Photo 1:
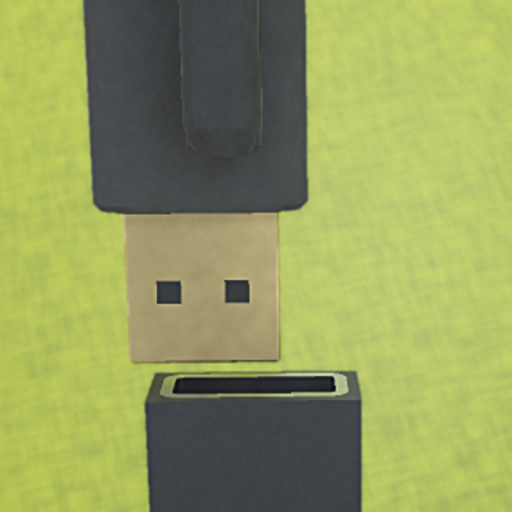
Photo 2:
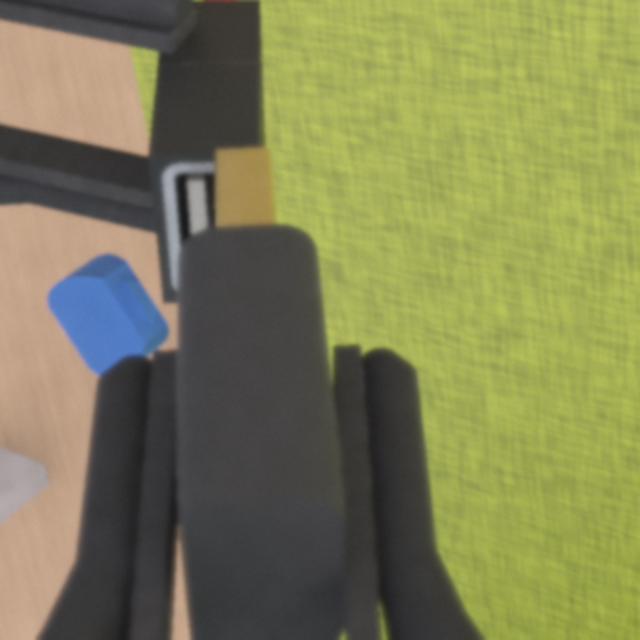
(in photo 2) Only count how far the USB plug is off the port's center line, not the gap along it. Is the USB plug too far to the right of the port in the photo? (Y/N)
Y

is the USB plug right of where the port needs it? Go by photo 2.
yes

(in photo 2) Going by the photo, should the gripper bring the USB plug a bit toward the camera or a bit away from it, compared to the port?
A bit away from the camera, 4.1 mm.

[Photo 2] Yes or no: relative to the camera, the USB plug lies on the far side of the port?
No

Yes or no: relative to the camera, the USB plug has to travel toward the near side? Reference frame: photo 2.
No

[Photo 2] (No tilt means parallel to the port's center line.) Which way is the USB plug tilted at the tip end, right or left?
Left

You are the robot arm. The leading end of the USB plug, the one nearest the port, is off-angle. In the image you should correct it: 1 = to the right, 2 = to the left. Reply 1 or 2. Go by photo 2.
1

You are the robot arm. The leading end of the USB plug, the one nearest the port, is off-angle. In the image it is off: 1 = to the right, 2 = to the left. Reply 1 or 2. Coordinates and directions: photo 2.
2
